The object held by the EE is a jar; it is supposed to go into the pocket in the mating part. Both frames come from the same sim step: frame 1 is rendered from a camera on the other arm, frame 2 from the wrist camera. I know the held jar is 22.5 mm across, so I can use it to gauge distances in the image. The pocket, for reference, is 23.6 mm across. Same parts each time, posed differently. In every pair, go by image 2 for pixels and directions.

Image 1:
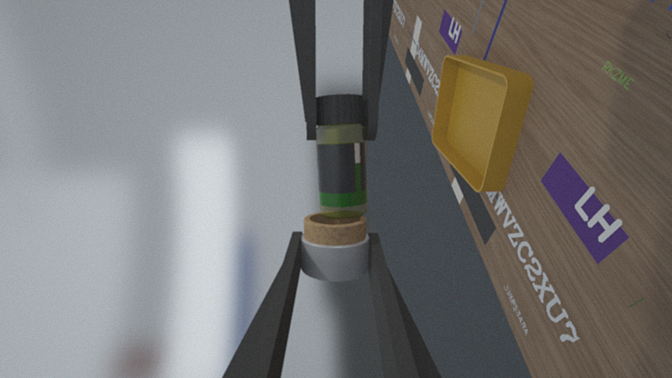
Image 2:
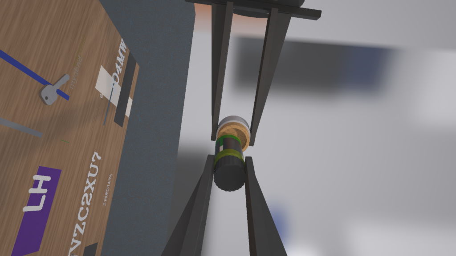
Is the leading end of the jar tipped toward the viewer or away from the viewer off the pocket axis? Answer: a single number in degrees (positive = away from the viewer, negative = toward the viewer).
0
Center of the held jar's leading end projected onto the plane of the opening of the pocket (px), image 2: (228, 143)
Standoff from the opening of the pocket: 1 mm

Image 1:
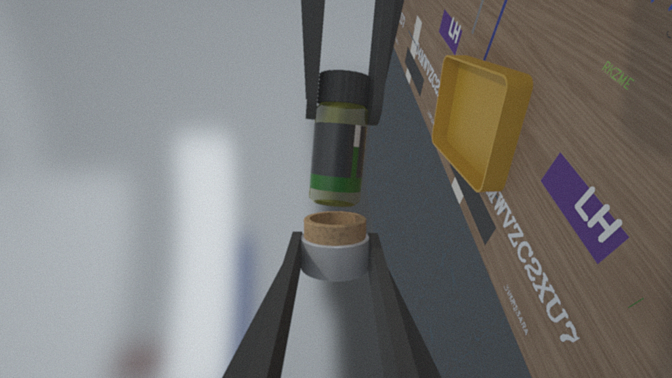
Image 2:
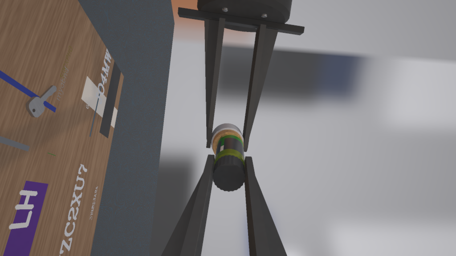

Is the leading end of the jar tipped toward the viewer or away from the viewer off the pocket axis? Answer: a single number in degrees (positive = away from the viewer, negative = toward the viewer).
-1
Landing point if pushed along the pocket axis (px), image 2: (229, 140)
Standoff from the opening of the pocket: 8 mm

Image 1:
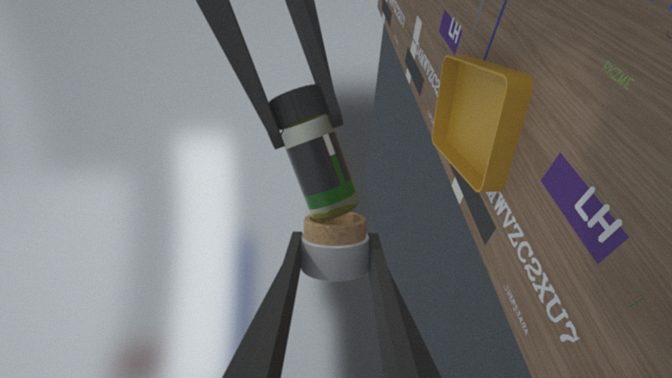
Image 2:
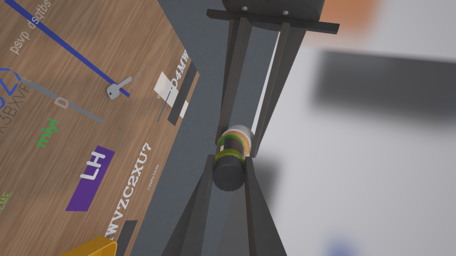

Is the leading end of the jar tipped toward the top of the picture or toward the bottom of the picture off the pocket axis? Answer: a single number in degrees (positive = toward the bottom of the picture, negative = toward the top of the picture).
-3
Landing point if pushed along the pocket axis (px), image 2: (231, 142)
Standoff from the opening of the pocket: 4 mm

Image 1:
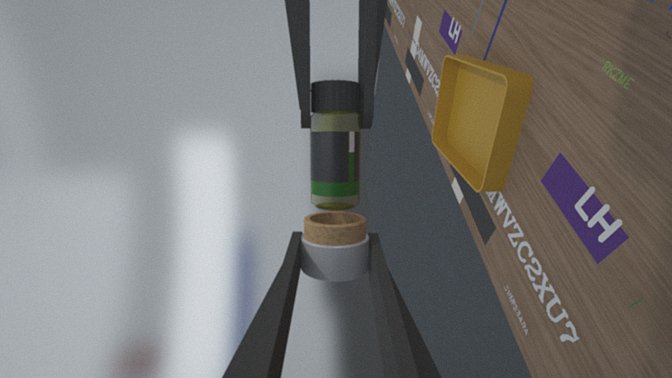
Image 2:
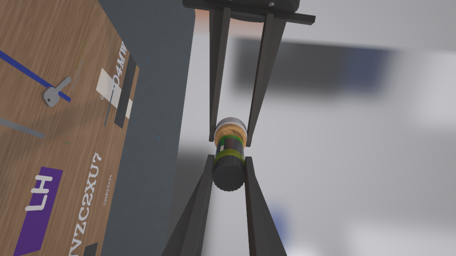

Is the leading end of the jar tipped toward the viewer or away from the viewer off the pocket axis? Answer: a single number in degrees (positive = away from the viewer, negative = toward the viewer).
0
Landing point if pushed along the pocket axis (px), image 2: (230, 141)
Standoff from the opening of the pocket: 6 mm

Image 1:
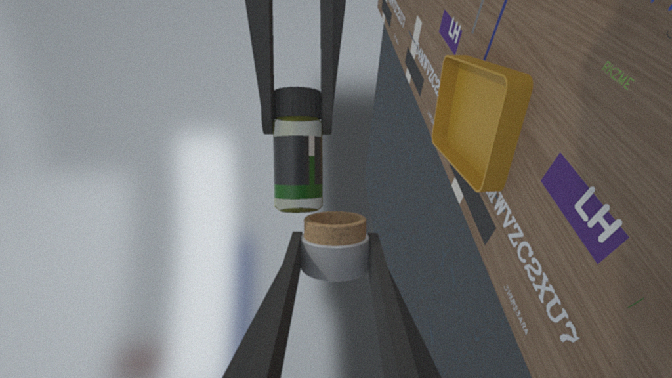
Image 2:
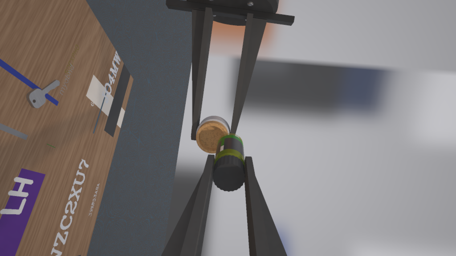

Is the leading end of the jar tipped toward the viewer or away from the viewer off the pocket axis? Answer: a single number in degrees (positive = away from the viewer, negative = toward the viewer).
-5
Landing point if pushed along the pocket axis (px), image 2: (230, 142)
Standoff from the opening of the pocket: 3 mm
